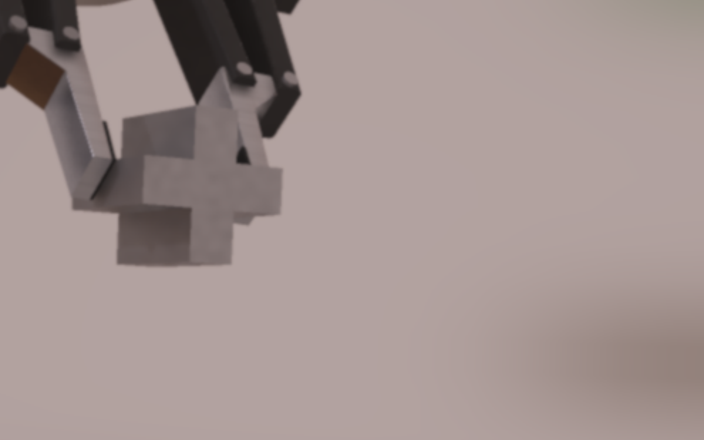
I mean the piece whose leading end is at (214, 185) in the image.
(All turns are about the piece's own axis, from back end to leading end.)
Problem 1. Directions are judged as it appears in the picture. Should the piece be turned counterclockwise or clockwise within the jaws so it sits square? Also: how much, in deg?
4 degrees clockwise

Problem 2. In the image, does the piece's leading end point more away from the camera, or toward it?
Toward

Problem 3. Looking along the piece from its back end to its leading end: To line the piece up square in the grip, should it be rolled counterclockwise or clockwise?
Counterclockwise
